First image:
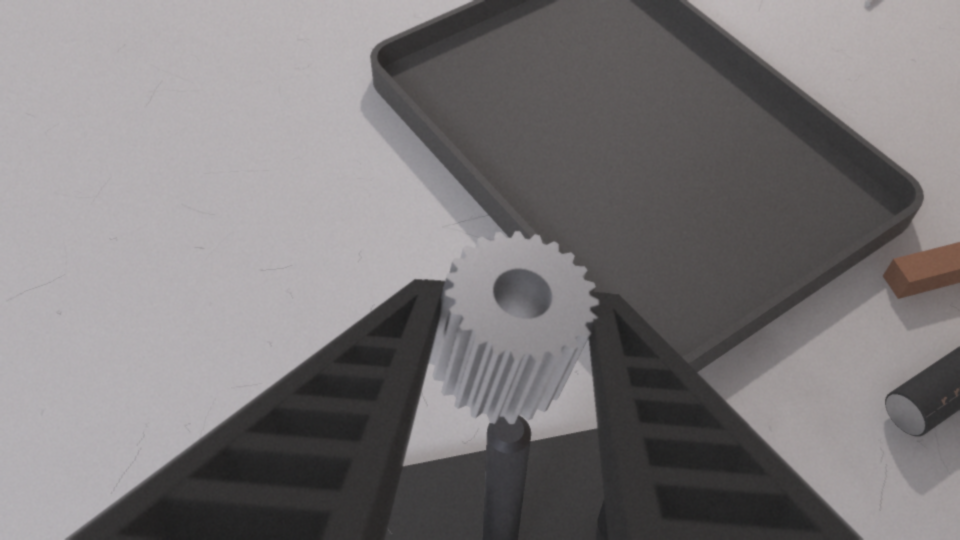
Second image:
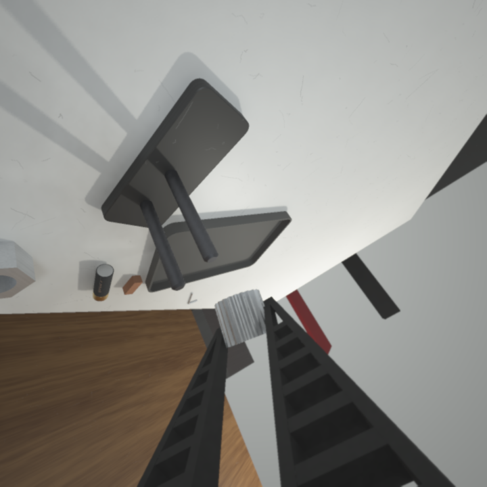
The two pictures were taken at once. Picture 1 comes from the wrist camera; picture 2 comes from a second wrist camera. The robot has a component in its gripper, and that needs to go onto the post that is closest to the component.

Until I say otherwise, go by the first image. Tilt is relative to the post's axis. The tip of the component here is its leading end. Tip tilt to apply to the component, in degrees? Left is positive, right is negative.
-9°
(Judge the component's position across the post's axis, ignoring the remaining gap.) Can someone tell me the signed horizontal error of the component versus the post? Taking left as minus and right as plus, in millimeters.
-3 mm
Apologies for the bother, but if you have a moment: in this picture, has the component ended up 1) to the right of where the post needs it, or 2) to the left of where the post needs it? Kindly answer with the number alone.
2
